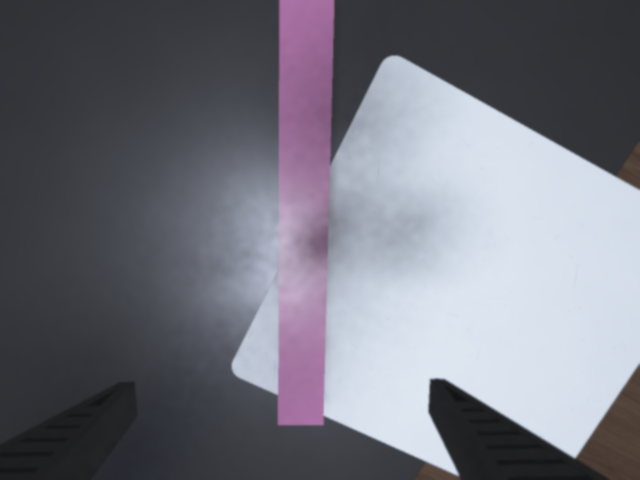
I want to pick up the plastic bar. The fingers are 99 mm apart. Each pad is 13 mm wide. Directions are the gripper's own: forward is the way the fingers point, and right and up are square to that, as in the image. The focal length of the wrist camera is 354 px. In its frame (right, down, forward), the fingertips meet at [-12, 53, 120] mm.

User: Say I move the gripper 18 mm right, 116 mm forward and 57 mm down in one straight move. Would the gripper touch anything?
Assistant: No
